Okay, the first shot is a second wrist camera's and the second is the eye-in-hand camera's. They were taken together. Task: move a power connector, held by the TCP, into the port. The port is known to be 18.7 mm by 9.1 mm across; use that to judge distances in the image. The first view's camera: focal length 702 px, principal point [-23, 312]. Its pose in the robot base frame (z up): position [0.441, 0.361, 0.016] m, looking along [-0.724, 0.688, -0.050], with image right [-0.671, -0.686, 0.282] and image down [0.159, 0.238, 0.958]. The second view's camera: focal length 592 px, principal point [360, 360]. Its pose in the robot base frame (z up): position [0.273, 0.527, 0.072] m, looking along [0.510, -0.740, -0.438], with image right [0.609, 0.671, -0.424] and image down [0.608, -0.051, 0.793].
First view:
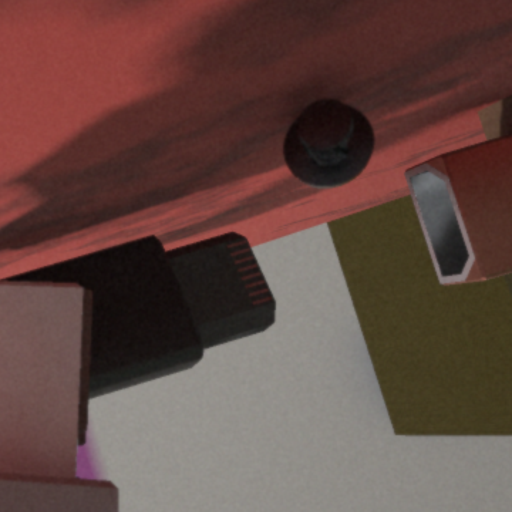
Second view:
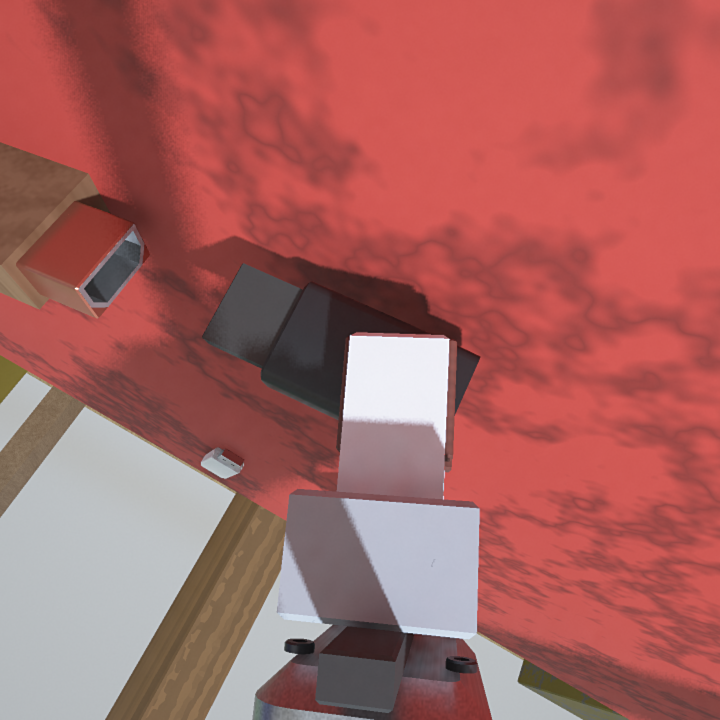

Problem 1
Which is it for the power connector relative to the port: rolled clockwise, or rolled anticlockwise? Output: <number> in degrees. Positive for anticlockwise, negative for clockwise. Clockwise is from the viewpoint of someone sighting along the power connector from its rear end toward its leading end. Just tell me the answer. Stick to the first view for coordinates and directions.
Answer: +15
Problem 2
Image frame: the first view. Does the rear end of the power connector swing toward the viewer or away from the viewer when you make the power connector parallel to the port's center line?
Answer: away
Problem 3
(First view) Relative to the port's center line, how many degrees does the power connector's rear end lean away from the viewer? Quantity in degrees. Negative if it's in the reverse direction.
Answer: -6
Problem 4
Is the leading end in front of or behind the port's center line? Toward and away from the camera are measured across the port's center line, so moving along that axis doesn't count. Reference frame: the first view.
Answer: behind
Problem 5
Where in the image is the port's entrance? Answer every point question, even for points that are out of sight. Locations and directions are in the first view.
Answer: [441, 222]
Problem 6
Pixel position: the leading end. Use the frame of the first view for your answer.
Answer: [252, 277]
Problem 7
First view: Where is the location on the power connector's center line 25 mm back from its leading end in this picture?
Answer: [121, 316]
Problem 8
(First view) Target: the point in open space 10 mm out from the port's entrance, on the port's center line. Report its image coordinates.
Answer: [383, 239]
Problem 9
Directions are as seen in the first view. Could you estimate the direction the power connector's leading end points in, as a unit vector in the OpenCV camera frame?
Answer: [0.96, -0.28, 0.06]
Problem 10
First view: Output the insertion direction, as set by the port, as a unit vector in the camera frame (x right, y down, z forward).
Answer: [0.96, -0.28, -0.05]
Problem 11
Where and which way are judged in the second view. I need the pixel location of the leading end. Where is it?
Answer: [227, 306]
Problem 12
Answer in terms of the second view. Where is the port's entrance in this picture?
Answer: [116, 270]
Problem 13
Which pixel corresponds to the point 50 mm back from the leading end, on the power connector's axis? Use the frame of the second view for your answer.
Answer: [436, 401]
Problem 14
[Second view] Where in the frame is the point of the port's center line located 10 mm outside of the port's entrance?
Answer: [151, 284]
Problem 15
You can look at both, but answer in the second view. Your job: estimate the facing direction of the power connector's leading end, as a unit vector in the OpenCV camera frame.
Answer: [-0.90, -0.41, 0.14]
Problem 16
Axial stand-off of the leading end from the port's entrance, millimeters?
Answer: 31.8 mm
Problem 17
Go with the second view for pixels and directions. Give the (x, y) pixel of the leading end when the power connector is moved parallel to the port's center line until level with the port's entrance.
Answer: [110, 260]
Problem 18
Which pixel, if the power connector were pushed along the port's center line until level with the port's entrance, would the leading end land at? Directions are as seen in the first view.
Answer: [427, 226]
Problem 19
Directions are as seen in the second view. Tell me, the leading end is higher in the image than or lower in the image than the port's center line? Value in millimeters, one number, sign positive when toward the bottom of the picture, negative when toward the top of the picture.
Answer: -1.8
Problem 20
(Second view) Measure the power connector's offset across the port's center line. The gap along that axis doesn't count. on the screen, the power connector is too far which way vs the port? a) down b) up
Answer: b
